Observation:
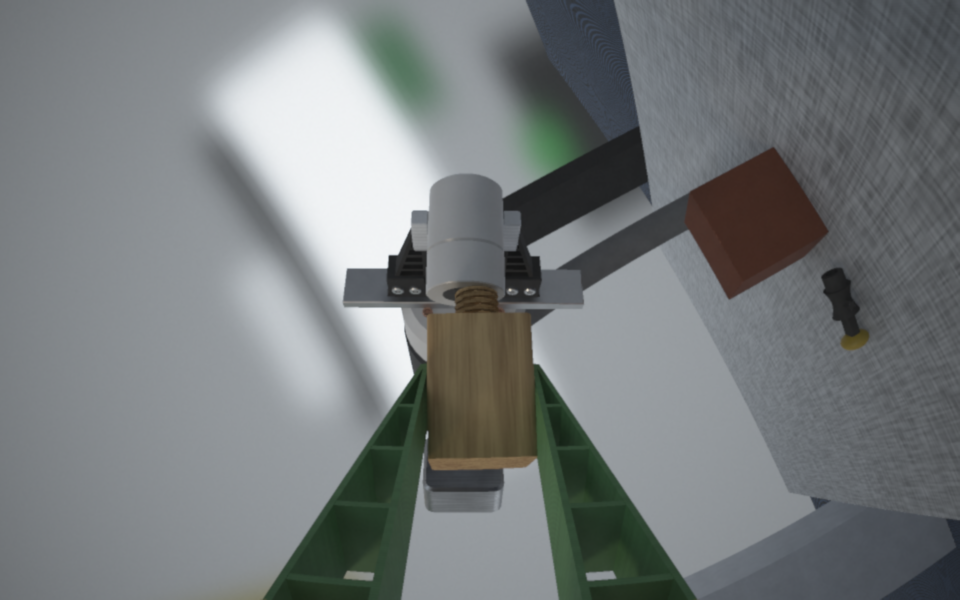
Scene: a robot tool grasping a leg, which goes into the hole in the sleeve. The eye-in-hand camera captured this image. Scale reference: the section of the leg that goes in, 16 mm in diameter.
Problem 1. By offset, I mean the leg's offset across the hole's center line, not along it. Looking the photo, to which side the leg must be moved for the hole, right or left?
Left

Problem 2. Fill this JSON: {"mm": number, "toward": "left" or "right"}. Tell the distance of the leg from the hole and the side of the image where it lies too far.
{"mm": 4, "toward": "right"}

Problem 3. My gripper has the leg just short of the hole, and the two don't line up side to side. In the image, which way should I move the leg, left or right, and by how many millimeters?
Left, 4 mm

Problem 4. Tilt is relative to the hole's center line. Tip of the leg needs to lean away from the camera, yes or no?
No

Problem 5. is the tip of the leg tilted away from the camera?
yes

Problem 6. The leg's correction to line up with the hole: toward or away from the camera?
Away
